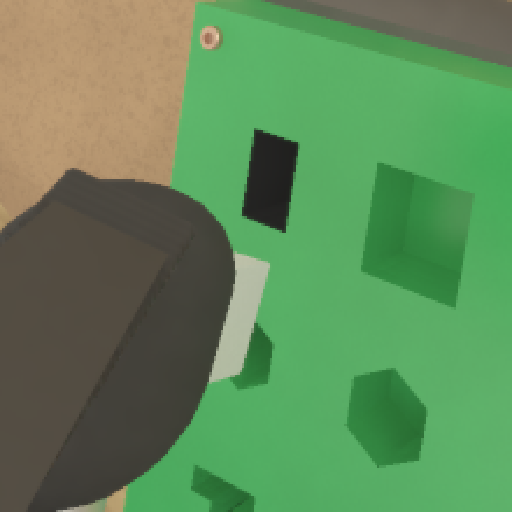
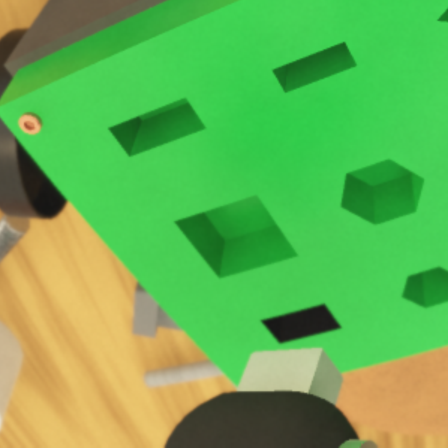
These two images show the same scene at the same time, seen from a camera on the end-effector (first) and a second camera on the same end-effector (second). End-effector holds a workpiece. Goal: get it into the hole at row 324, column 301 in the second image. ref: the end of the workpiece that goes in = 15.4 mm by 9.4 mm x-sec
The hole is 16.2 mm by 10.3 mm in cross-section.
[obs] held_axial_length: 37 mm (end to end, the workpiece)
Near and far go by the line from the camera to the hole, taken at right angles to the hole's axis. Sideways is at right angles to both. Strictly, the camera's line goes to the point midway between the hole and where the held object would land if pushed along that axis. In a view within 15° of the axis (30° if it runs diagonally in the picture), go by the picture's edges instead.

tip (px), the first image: (230, 308)
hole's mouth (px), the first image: (269, 180)
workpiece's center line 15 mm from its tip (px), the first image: (154, 323)
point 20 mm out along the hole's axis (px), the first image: (175, 208)
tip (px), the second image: (298, 363)
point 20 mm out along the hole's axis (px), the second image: (298, 397)
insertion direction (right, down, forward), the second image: [0.06, -0.54, 0.84]
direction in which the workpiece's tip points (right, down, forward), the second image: [0.30, -0.55, 0.78]
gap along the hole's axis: 24.5 mm
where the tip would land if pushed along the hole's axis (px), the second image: (302, 268)
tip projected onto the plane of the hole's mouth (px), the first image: (342, 257)
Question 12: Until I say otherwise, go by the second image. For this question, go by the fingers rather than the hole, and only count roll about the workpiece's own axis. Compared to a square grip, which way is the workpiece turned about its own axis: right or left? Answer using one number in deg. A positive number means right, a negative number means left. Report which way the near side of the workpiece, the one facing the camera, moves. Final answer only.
-30.6
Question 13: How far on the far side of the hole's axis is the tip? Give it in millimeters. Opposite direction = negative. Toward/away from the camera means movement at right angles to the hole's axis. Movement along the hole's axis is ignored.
-19.7
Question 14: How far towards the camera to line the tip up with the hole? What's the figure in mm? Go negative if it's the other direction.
-19.7
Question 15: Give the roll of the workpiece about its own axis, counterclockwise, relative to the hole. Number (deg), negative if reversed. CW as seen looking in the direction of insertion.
2.4
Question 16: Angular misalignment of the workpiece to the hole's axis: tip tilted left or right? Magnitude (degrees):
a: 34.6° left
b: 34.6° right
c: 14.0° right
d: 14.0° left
c
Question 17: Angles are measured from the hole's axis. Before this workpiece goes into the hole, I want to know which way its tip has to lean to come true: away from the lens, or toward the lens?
Away from the lens
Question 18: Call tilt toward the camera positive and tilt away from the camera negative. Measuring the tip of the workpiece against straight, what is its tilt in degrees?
+2.3°
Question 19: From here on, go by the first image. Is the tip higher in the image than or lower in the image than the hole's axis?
lower
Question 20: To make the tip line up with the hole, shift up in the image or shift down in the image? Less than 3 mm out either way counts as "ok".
up
